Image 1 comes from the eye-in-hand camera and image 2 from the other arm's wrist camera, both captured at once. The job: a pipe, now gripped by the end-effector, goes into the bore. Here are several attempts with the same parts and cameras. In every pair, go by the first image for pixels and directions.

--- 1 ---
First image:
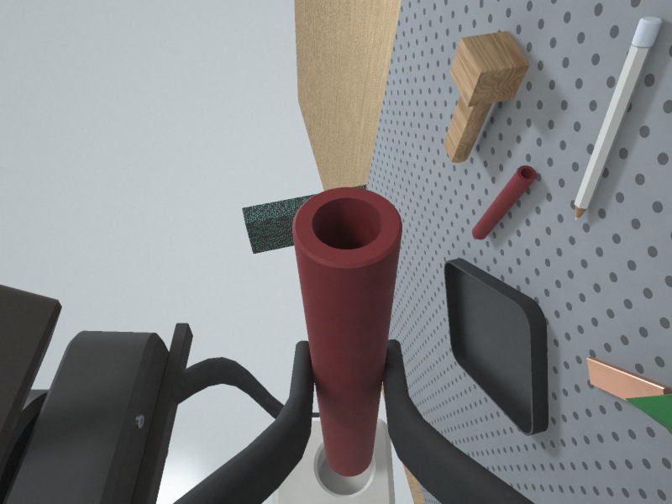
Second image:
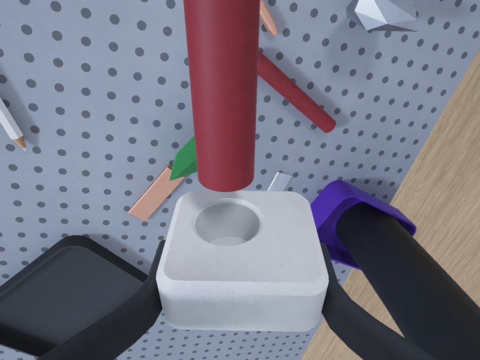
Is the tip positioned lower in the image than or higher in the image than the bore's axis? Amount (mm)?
Higher, 0.2 mm

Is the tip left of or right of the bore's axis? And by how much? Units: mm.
Right, 1.8 mm
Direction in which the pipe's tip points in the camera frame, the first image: [0.03, 0.62, 0.78]
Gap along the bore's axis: 15.3 mm

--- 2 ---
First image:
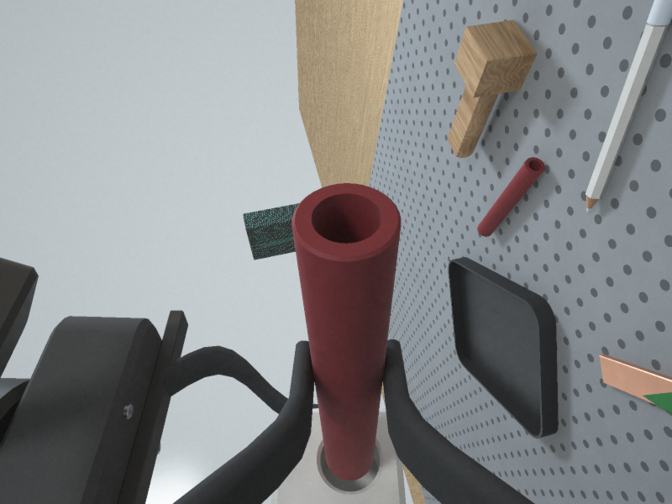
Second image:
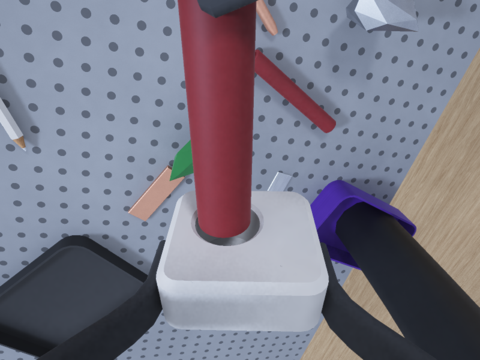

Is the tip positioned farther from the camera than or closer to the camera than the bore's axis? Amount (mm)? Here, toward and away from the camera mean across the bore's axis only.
Farther, 0.9 mm

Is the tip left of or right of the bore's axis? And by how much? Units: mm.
Left, 0.1 mm
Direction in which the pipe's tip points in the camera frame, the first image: [0.03, 0.64, 0.77]
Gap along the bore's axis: 0.2 mm

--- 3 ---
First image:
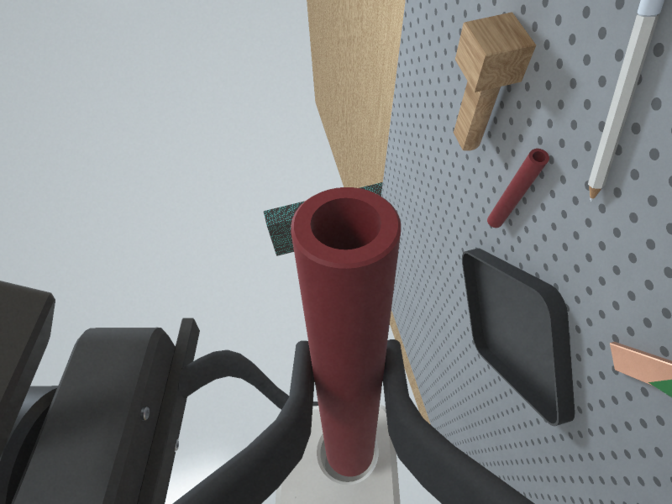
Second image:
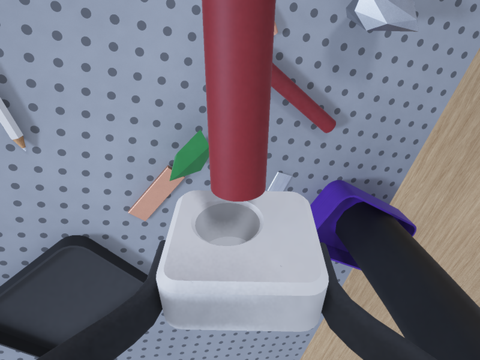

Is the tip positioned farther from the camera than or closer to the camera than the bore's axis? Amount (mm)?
Closer, 3.6 mm

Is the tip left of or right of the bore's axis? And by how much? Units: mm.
Right, 0.8 mm
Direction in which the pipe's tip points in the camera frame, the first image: [0.03, 0.62, 0.78]
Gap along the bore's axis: 11.6 mm
